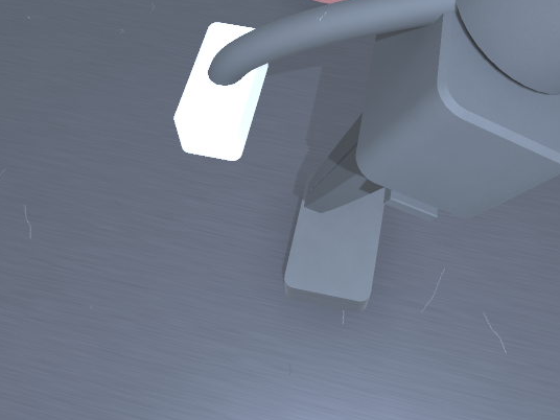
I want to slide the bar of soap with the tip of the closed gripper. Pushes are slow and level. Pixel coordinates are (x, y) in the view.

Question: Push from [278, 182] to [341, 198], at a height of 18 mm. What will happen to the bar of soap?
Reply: It slides, and turns clockwise by about 30° (seen from above).

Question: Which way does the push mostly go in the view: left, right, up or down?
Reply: right
